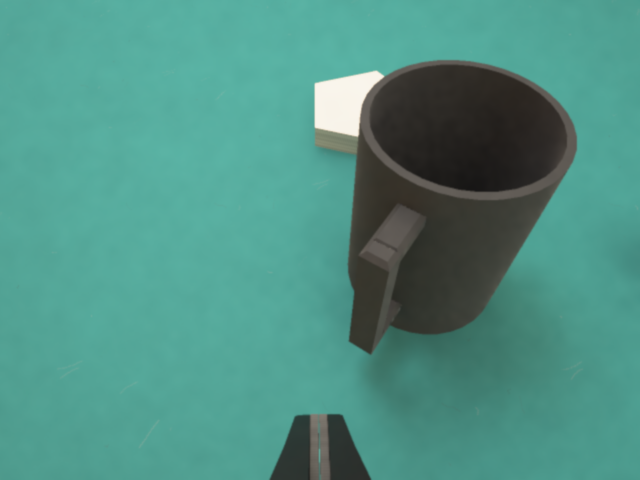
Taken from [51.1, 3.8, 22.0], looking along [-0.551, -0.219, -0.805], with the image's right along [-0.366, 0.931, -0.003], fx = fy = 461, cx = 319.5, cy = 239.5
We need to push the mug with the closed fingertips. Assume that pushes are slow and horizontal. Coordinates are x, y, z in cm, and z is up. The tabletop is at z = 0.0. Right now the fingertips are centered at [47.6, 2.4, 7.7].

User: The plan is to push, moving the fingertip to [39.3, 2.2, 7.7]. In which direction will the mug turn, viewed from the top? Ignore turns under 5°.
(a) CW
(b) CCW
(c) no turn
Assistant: a

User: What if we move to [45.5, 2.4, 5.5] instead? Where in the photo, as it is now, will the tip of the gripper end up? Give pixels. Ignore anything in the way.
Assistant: [340, 380]

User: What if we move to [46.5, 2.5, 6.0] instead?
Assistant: [333, 404]

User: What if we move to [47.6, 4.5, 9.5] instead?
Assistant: [393, 432]

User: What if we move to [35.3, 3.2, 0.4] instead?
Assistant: [412, 253]

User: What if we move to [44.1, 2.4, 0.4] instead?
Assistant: [346, 391]

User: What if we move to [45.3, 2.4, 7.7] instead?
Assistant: [344, 352]
